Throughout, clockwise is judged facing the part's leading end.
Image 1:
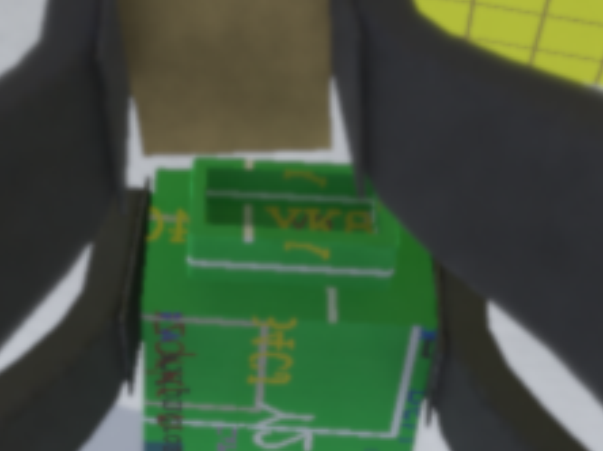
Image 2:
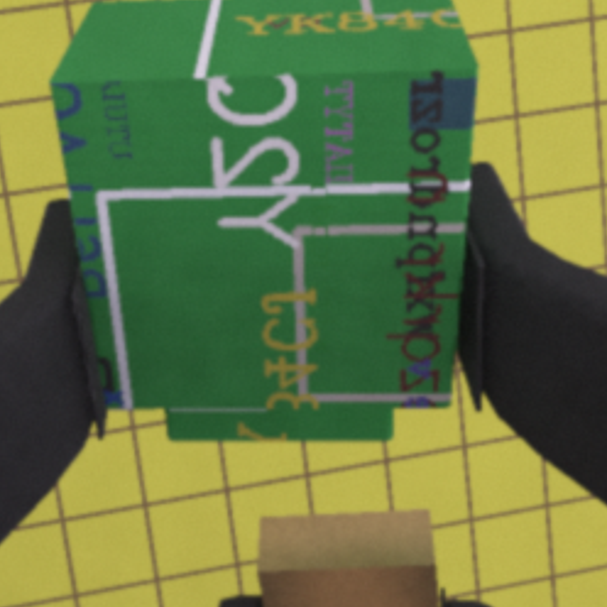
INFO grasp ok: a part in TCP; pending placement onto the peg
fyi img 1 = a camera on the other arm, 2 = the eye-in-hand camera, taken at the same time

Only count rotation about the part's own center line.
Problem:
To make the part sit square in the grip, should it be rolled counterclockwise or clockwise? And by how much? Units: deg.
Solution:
clockwise, 4 degrees
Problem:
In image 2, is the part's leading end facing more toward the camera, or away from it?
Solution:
away
